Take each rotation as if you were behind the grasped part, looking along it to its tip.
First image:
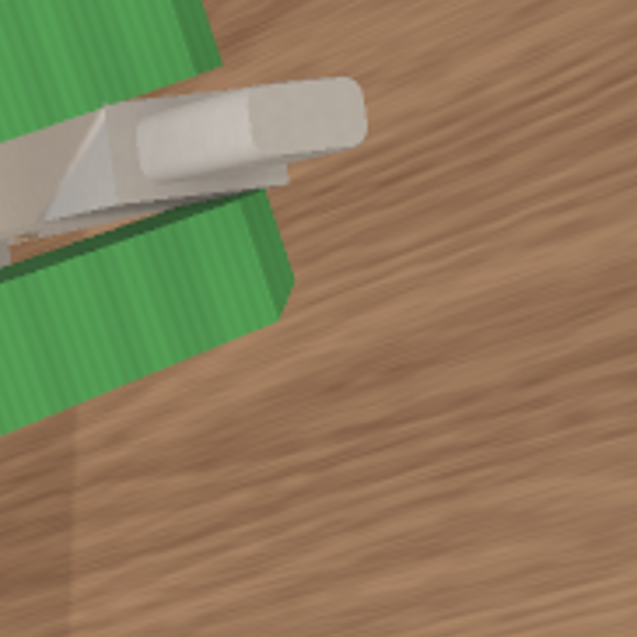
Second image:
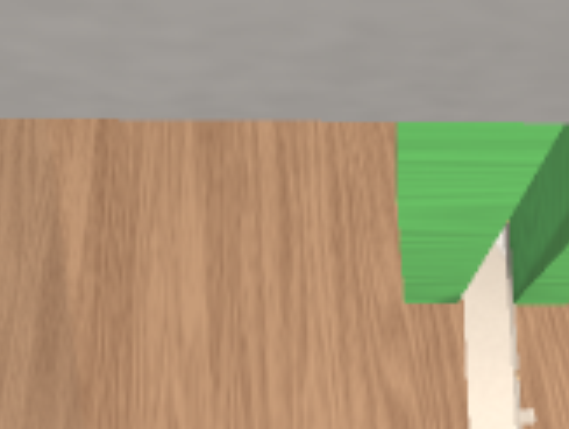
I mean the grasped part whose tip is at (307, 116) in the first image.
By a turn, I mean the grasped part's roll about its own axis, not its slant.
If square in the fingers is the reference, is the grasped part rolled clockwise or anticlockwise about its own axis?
anticlockwise

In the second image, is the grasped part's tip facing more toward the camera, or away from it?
away

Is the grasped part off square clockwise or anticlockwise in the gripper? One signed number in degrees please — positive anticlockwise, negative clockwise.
12
